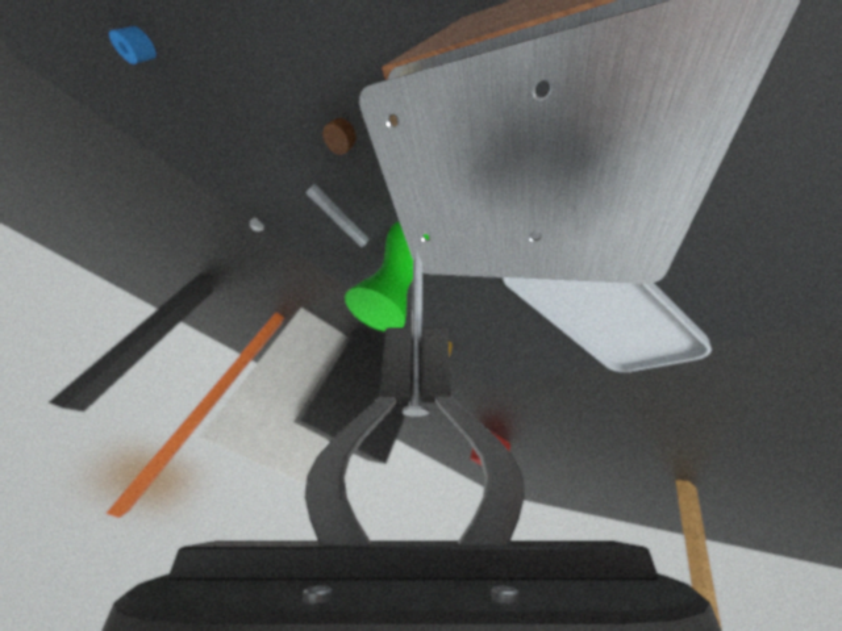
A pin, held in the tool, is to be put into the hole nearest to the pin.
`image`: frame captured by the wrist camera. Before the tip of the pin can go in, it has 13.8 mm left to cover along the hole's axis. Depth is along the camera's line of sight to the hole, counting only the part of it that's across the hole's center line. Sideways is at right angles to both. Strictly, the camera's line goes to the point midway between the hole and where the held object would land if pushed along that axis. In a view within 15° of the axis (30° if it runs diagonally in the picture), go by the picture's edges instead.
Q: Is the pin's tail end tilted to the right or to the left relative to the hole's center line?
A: Right
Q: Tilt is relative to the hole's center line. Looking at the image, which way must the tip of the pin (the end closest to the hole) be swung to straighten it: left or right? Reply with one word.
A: right
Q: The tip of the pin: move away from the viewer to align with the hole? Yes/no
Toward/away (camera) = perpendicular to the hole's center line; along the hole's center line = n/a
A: Yes
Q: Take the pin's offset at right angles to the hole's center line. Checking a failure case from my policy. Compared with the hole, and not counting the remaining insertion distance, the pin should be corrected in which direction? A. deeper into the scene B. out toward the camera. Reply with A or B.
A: A
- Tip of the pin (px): x=417, y=253
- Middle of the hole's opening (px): x=426, y=238
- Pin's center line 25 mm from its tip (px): x=416, y=294
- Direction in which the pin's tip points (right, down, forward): [0.00, -0.83, 0.56]
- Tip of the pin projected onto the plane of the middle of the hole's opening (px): x=427, y=235
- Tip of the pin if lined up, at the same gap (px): x=416, y=255
